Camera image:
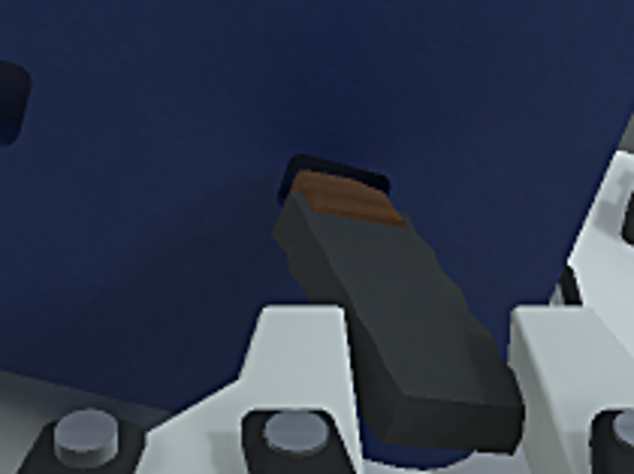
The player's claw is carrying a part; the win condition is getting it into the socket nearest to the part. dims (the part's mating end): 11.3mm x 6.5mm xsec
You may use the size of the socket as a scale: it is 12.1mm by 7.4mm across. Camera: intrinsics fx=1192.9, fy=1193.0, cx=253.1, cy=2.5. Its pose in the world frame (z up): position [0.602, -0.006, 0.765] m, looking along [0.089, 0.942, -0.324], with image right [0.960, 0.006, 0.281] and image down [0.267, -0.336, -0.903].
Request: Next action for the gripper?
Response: Swing the part's tail end 15 deg left and 7 deg towards the camera, pivoting on its tip. Turn it 4 deg counterclockwise, as seen from its tail end. Move the part 0.1 cm right and 0.2 cm away from the camera. Then guide it straight in.
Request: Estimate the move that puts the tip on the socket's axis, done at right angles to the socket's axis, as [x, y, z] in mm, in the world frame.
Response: [2.3, 0.0, -1.7]
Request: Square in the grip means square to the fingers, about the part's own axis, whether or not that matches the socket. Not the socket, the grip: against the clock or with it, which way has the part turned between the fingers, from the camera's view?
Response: with
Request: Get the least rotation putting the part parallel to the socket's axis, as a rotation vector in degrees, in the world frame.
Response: [0, 0, -17]
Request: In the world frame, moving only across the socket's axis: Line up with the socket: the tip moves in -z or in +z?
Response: -z
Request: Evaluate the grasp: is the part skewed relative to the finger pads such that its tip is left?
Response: yes
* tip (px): (320, 190)
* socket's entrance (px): (333, 192)
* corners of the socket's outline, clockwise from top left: (292, 150), (394, 178), (374, 233), (273, 206)
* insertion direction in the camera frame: [0.01, -0.34, 0.94]
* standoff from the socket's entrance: 0.4 cm
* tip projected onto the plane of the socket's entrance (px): (319, 174)
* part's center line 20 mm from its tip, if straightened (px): (330, 292)
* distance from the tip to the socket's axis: 0.3 cm
